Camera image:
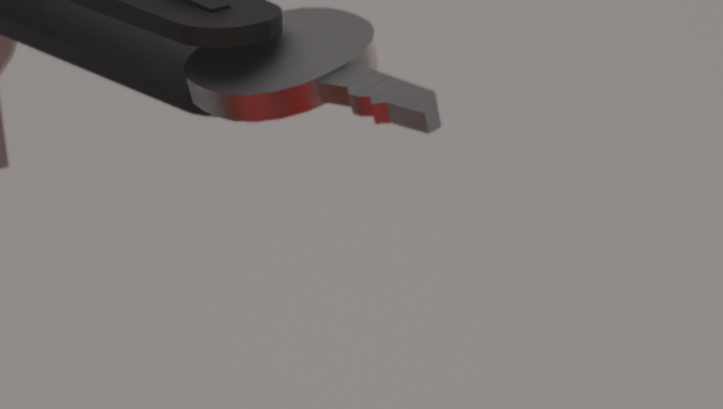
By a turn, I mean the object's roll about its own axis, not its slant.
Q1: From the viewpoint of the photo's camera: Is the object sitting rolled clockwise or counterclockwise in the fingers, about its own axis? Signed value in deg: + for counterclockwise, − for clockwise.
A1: 13

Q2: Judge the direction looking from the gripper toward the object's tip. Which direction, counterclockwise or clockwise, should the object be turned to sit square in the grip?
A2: Counterclockwise
